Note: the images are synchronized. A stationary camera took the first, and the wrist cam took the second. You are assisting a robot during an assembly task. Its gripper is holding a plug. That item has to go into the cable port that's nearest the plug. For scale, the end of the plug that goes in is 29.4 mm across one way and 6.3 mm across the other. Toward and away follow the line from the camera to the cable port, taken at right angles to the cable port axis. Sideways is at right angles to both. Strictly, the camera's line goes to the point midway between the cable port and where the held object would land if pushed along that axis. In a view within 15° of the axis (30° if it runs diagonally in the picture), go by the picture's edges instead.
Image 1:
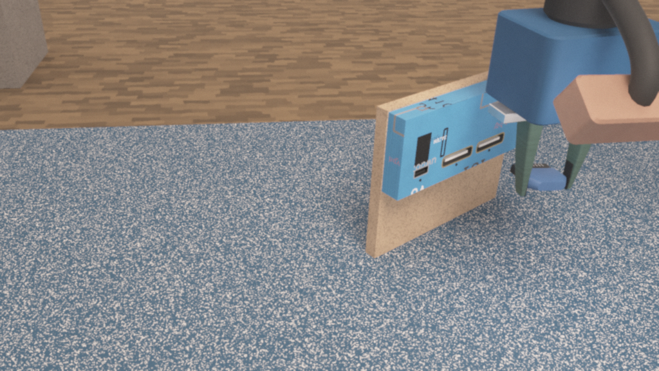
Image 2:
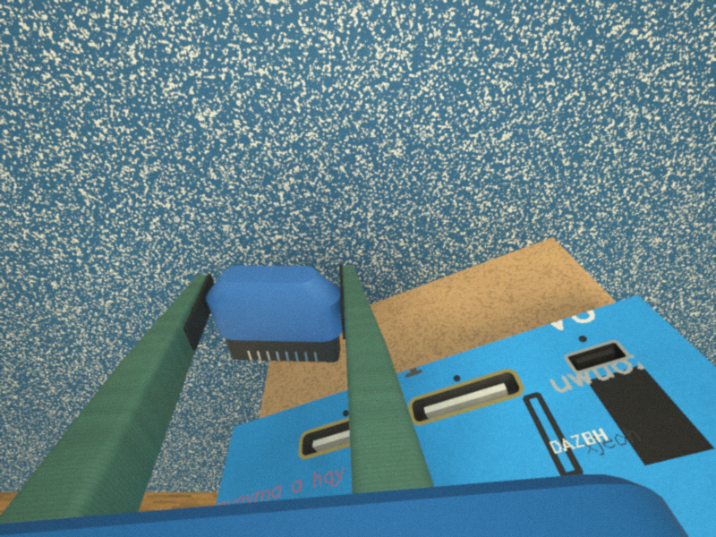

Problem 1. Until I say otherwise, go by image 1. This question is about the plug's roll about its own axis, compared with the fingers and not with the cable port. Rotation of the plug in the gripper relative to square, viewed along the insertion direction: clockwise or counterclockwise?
Clockwise
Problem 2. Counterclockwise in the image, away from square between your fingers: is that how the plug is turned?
No
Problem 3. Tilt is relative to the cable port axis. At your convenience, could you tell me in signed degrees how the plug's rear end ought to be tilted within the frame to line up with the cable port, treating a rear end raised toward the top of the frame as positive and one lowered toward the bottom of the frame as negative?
+9.8°
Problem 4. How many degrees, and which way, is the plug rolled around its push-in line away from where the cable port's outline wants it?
7.3° clockwise.
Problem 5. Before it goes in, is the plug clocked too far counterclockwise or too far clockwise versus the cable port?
clockwise
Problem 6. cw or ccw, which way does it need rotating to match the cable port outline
ccw
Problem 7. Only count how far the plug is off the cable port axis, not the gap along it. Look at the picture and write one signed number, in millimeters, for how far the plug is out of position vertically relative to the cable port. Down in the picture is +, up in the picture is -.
+5.0 mm
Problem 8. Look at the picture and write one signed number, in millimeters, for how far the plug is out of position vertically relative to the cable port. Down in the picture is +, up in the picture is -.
+5.0 mm
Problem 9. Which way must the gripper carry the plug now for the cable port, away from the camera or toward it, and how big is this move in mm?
Toward the camera, 6.8 mm.
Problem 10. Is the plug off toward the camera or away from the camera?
away from the camera
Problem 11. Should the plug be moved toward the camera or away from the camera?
toward the camera
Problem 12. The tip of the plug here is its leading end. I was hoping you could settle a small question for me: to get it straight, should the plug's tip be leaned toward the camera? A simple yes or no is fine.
Yes
